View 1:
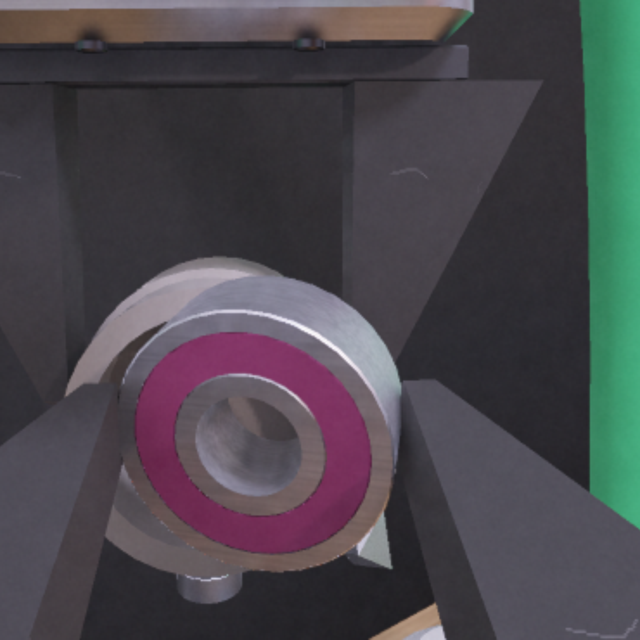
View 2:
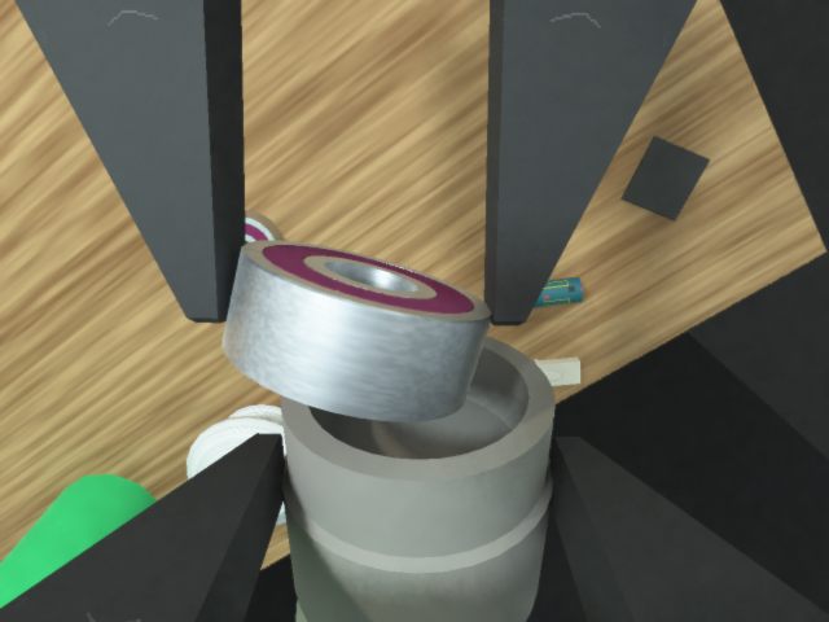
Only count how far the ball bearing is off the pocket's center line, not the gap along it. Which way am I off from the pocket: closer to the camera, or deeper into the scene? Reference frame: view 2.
Closer to the camera.
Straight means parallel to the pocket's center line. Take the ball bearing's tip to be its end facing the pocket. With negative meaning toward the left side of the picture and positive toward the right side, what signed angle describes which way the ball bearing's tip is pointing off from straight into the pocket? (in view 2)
-15.9°
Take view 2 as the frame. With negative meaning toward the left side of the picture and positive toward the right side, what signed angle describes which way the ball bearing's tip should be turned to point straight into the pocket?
+15.9°
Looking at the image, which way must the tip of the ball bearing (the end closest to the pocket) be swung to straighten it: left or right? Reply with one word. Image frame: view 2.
right
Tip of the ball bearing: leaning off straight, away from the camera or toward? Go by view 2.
Toward
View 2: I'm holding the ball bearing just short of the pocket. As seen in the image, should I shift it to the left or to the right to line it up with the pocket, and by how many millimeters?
To the right, 11.5 mm
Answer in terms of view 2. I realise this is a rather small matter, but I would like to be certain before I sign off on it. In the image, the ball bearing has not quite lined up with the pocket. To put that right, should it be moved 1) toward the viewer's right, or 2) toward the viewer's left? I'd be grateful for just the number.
1
